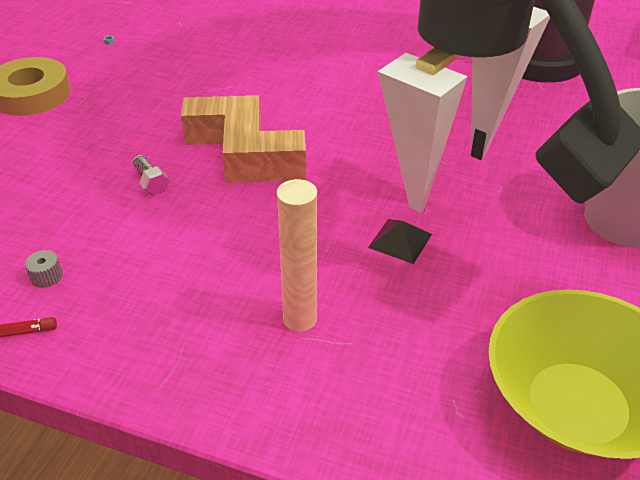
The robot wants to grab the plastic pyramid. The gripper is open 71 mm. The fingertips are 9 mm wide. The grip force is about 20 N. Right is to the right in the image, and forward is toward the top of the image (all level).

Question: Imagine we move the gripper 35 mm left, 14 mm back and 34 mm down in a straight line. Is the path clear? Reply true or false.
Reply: true
